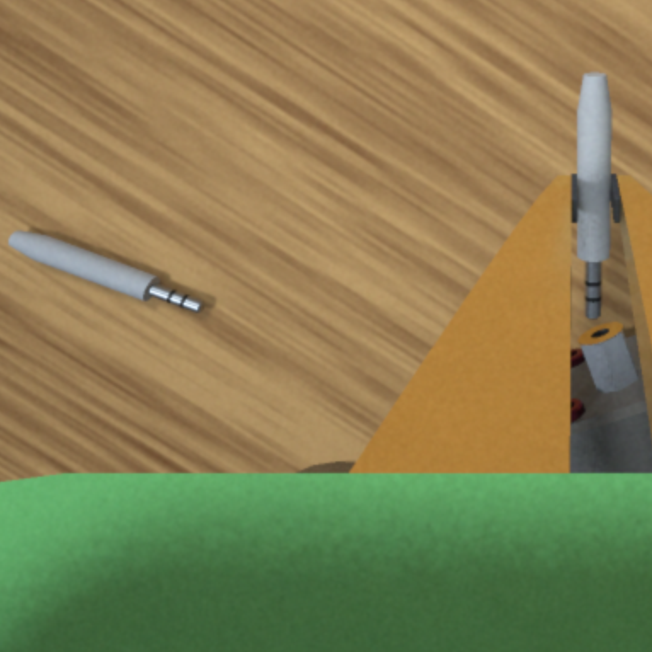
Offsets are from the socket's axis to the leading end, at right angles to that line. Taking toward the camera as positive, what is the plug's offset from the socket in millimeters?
3 mm
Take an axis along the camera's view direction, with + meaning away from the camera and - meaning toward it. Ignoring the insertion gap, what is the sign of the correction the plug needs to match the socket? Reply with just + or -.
+
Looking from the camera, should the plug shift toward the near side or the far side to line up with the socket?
Far side
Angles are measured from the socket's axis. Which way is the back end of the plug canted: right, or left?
It's canted right.
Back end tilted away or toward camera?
toward
